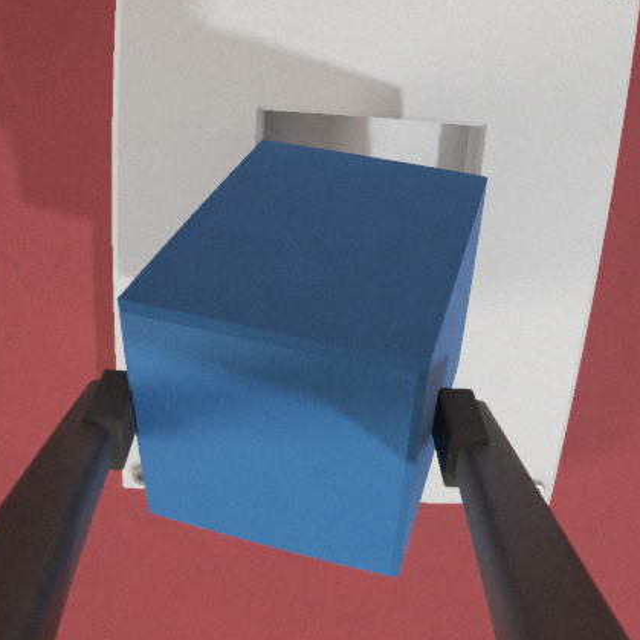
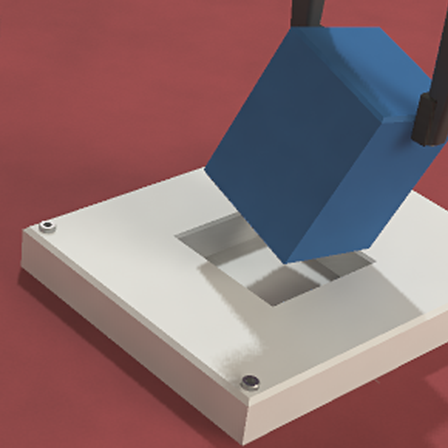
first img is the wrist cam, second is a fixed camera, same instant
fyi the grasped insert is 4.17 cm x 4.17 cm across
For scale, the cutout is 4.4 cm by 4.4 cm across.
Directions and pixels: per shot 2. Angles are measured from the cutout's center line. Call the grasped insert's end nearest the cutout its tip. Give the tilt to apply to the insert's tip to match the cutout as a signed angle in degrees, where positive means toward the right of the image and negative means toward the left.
+21°
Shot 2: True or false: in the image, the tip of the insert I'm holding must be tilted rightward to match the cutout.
True
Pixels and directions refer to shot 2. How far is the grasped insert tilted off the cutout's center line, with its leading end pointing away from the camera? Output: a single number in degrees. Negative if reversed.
1
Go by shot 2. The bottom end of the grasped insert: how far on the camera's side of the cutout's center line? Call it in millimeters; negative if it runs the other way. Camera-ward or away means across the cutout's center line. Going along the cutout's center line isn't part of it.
-1.6
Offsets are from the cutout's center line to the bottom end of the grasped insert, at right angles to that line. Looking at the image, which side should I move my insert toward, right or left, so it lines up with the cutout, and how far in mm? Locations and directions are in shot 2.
Left, 1.4 mm
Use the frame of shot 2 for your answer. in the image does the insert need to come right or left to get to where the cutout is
left
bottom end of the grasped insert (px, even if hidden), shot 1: (366, 253)
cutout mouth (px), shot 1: (363, 224)
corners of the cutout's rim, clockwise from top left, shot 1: (261, 110), (481, 127), (456, 328), (252, 317)
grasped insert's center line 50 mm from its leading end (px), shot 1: (280, 423)
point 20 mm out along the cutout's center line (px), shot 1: (369, 255)
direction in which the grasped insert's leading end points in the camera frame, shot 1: [0.24, -0.54, 0.80]
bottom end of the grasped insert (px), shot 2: (285, 212)
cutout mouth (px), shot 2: (275, 248)
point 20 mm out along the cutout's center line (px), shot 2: (283, 194)
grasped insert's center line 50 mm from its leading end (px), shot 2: (368, 88)
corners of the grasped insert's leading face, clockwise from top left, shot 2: (206, 174), (288, 165), (362, 249), (282, 263)
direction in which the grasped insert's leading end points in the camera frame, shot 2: [-0.45, 0.70, 0.55]
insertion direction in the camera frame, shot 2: [-0.11, 0.83, 0.55]
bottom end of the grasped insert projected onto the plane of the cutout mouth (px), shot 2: (280, 246)
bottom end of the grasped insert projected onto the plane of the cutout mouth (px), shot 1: (362, 234)
